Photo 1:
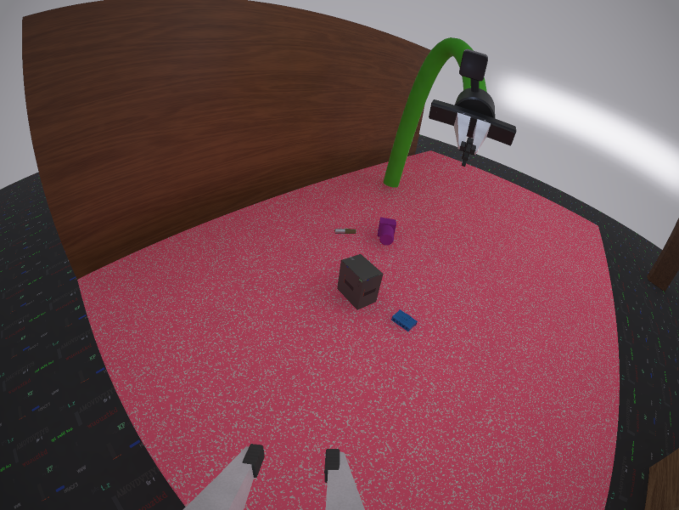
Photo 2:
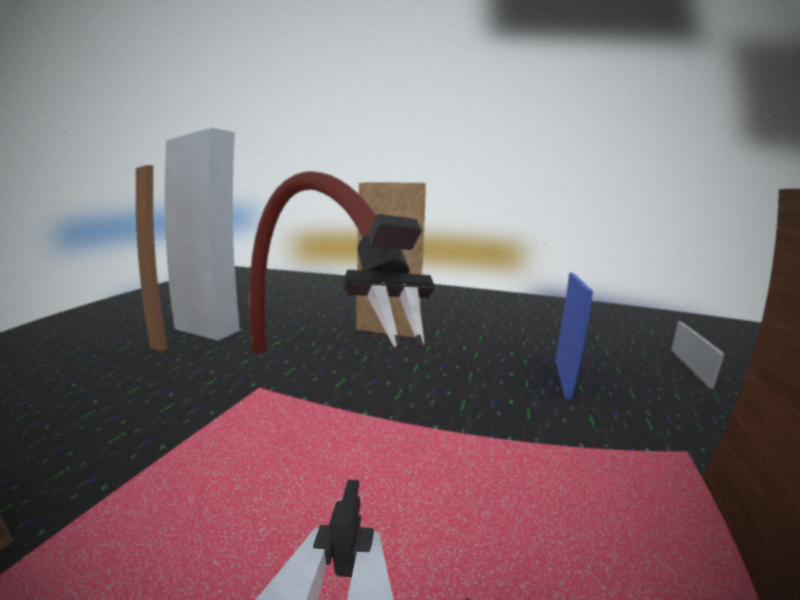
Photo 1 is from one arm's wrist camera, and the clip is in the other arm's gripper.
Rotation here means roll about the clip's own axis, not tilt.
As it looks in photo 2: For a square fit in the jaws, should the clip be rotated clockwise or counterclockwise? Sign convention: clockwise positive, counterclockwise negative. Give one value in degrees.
0

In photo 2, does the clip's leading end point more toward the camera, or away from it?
Away

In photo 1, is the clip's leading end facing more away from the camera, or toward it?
Toward
